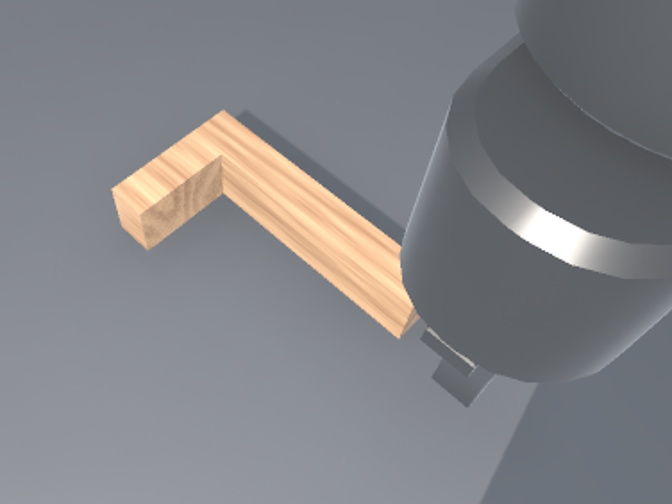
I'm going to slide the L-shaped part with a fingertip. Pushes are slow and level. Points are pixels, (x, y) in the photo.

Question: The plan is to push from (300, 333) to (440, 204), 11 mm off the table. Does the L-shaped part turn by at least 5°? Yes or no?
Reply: Yes
